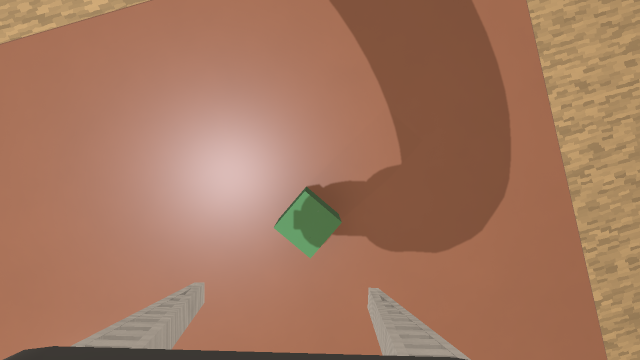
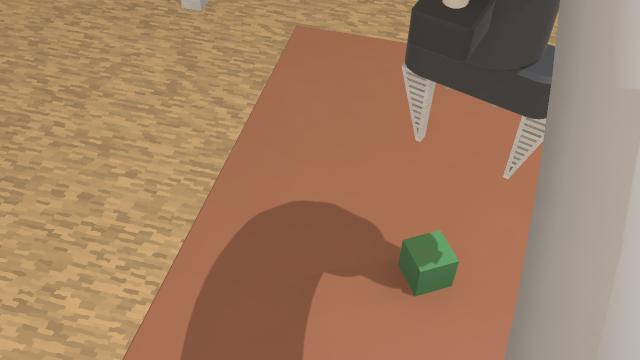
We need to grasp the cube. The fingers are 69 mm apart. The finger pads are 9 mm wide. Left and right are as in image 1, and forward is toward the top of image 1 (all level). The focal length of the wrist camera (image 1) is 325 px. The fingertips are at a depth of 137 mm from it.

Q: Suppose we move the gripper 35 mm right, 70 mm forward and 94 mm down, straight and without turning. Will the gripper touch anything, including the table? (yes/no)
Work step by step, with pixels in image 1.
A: Path of the gripper's tip: [286, 295] to [348, 139]
Height above the table: 154 mm to 60 mm
Nothing is in the way.
Answer: no
